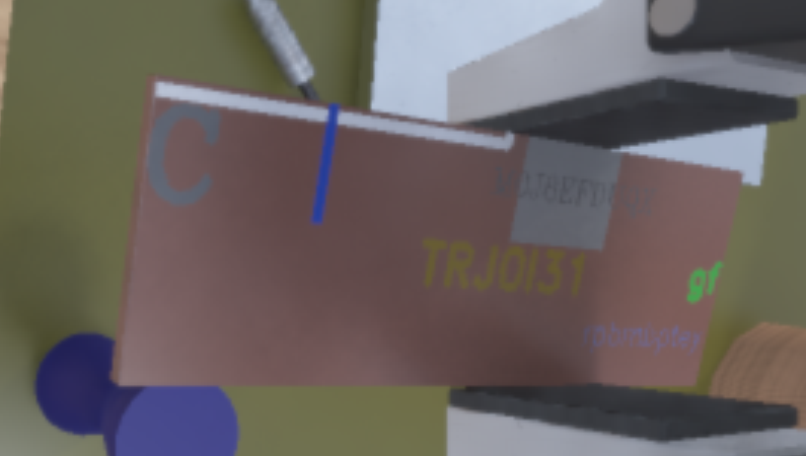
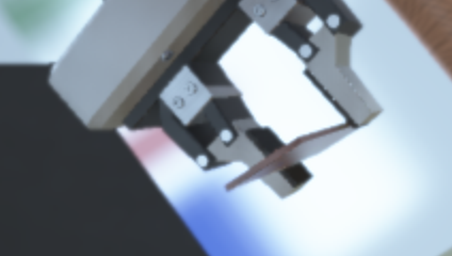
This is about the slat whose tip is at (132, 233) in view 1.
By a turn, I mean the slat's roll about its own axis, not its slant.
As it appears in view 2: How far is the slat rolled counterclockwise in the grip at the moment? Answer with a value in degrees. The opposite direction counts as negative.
-11.3

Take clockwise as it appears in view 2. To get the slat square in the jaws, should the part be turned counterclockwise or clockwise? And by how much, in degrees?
counterclockwise, 11.3°

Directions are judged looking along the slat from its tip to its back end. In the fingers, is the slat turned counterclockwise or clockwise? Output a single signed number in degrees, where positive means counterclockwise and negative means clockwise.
-11.3

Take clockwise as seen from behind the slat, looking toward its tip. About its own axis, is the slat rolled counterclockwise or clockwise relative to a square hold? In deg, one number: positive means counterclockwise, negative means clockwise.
11.3
